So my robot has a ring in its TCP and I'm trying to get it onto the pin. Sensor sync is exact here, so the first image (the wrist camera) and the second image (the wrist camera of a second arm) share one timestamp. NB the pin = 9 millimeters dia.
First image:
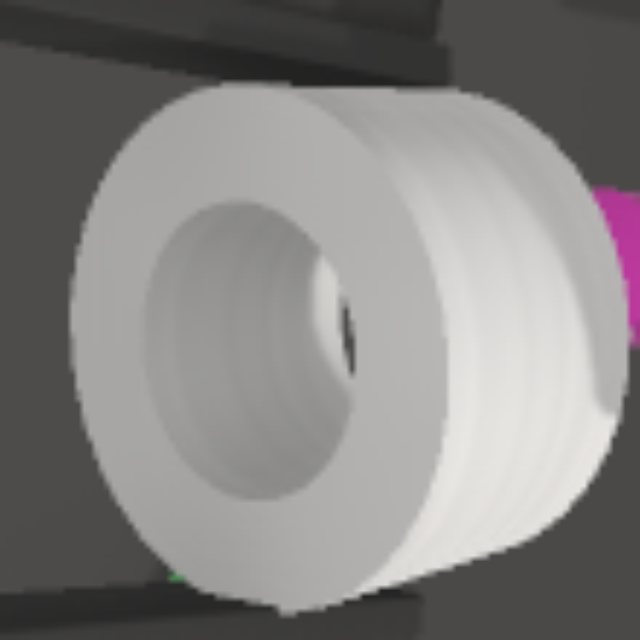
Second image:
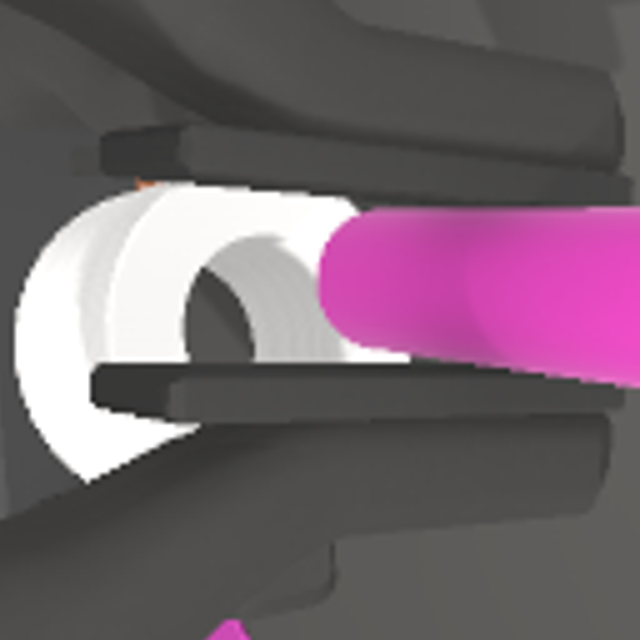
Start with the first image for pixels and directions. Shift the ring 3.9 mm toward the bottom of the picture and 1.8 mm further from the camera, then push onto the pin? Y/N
No. That move goes the wrong way. Tilt the ring's tail end 7° toward the top of the picture and 9° further from the camera, pivoting on its leading end. Shift the ring 3.9 mm toward the top of the picture and 1.8 mm further from the camera. Then guide it straight on.

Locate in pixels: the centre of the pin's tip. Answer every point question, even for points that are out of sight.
(578, 264)

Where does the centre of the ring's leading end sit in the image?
(438, 324)

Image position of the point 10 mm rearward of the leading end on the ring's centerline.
(304, 343)

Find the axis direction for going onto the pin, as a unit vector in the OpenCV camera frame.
[0.71, 0.04, 0.71]

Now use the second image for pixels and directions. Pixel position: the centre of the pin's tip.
(369, 279)

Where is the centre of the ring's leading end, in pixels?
(273, 331)

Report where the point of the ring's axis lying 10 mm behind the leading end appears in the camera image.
(200, 343)

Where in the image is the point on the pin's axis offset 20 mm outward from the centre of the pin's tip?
(246, 270)

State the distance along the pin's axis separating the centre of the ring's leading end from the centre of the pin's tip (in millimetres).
11.9 mm

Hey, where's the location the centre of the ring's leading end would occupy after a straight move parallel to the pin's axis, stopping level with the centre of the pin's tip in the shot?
(349, 341)

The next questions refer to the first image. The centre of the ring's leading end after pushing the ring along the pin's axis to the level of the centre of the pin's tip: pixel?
(595, 334)
